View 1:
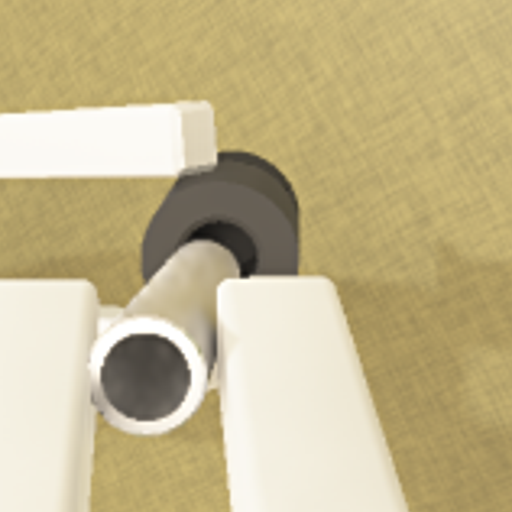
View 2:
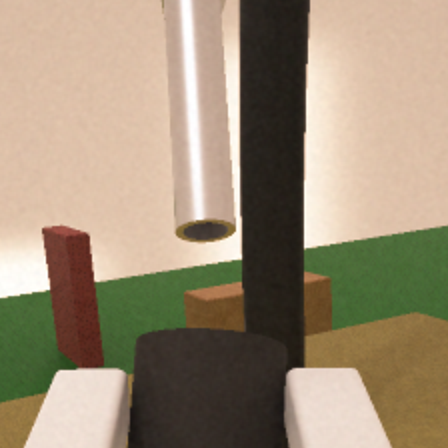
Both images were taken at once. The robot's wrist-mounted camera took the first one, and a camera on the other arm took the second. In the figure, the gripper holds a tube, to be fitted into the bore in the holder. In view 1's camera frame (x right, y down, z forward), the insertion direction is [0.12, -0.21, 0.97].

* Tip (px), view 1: [203, 277]
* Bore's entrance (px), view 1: [219, 260]
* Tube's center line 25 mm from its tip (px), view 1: [191, 298]
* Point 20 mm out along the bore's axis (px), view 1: [211, 286]
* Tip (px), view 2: [205, 231]
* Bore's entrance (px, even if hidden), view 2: [211, 346]
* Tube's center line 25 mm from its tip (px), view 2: [199, 120]
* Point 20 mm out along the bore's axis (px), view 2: [216, 250]
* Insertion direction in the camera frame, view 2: [-0.06, 0.98, -0.21]
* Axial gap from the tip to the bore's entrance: 23.6 mm
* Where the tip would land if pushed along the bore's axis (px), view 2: [198, 344]
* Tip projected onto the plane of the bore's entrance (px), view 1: [213, 248]
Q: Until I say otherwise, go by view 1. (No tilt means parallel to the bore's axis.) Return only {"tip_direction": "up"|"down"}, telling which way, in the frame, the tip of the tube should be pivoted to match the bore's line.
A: {"tip_direction": "up"}
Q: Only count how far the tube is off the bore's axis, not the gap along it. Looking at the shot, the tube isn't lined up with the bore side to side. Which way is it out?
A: Left
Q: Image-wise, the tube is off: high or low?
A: High
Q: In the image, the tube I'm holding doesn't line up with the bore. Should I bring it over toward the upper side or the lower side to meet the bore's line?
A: lower
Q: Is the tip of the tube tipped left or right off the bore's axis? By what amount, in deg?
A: 0°
